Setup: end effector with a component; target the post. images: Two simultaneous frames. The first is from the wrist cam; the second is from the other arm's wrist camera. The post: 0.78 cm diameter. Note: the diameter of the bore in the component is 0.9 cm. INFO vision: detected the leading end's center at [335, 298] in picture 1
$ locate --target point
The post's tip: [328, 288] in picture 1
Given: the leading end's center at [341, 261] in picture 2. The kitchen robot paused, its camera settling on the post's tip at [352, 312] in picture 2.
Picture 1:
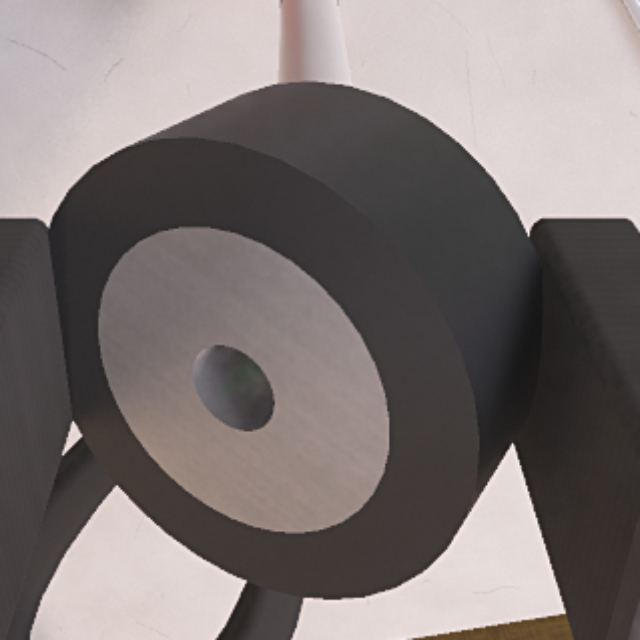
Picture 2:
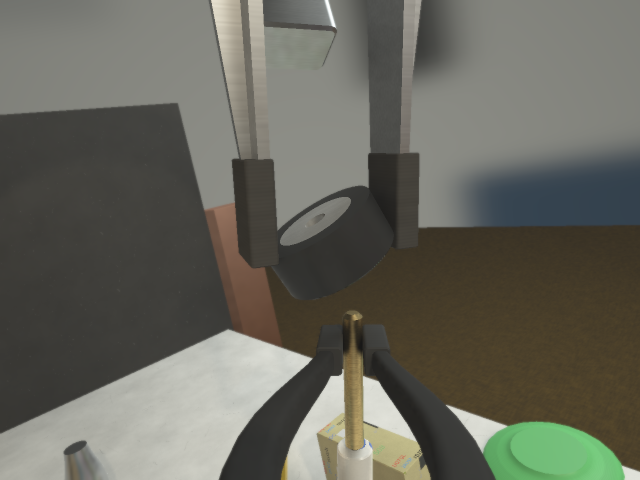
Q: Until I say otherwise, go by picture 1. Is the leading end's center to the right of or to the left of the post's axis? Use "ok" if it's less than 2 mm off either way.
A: ok
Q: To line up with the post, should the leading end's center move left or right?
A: left
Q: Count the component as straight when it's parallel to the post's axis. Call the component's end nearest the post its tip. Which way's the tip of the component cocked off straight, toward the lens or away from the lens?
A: Away
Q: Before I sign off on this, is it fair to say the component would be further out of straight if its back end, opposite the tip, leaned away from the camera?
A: No
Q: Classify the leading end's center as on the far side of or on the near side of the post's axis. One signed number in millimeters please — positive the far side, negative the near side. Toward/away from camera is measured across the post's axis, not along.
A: -9
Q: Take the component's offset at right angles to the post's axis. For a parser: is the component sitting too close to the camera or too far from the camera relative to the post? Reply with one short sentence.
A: It is too close to the camera.
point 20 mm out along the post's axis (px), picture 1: [334, 379]
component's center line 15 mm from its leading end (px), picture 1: [262, 363]
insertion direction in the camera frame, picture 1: [0.00, -0.53, 0.85]
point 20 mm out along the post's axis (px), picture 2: [351, 262]
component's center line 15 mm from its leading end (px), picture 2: [321, 231]
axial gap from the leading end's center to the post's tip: 18 mm
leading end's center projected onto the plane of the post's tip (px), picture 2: [341, 304]
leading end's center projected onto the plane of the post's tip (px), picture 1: [329, 222]
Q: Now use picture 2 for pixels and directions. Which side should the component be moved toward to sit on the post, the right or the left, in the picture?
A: right
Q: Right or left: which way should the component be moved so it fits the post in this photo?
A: right
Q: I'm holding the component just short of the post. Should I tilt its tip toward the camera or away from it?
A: Toward the camera.
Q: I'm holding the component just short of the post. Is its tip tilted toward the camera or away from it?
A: Away from the camera.
